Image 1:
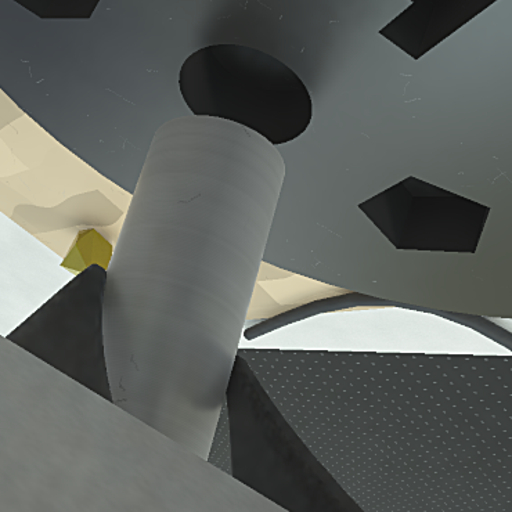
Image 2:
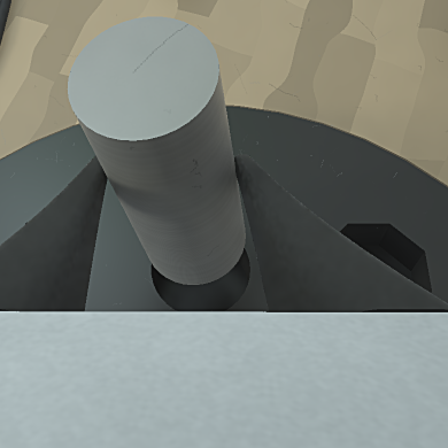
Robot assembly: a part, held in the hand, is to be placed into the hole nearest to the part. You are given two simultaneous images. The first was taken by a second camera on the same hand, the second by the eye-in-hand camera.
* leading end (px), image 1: [217, 159]
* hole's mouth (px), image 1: [244, 98]
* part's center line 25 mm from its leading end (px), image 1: [187, 255]
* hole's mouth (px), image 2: [200, 268]
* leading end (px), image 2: [194, 236]
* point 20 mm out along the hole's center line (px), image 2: [198, 243]
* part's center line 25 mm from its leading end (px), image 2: [182, 199]
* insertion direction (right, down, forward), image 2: [0.09, 0.51, 0.85]
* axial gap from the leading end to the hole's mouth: 14.8 mm
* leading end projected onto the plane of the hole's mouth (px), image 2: [196, 255]
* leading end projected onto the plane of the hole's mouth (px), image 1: [239, 110]

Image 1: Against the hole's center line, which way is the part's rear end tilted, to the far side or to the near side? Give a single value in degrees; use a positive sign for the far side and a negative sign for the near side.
1

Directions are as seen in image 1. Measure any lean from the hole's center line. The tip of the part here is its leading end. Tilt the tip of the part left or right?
Right

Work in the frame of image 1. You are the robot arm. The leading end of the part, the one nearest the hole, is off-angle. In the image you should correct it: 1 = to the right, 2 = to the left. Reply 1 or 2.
1

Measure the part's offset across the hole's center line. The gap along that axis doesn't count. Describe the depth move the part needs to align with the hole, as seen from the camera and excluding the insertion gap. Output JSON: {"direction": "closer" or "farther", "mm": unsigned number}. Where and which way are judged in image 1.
{"direction": "closer", "mm": 4.6}

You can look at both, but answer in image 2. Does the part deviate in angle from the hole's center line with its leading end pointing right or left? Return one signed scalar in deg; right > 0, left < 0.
5

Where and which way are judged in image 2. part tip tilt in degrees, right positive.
5
